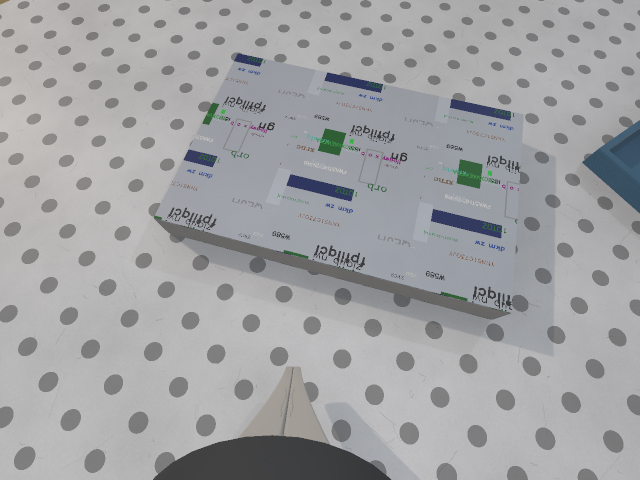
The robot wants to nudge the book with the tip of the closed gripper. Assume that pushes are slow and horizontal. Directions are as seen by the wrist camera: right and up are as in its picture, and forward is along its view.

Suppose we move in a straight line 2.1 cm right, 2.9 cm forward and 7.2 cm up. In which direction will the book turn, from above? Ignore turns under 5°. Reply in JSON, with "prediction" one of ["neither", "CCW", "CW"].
{"prediction": "neither"}

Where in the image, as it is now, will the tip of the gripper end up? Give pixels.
(336, 215)

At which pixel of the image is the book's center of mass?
(350, 172)

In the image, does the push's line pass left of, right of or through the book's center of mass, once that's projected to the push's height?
Through it
